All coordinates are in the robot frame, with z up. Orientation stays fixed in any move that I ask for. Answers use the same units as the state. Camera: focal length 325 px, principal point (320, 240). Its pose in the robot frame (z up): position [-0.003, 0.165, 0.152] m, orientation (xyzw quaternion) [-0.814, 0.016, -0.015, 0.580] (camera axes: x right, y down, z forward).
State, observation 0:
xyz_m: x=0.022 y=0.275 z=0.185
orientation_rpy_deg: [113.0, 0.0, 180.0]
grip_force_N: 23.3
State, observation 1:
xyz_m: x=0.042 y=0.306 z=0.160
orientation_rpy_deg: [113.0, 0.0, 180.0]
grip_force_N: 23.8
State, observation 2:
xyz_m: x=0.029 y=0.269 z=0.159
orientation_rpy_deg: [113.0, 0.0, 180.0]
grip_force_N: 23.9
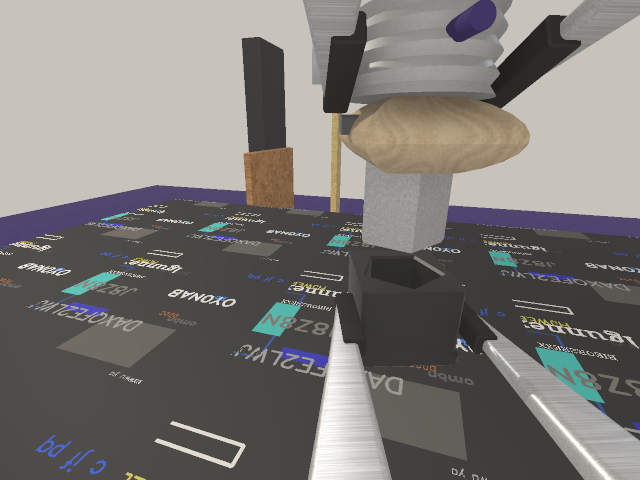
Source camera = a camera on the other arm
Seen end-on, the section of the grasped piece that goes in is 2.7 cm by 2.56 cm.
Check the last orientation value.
[113.0, 0.0, 180.0]
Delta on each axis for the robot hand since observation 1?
x=-0.013 y=-0.037 z=-0.001
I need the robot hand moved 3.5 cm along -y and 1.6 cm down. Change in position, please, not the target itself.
x=0.000 y=-0.035 z=-0.016
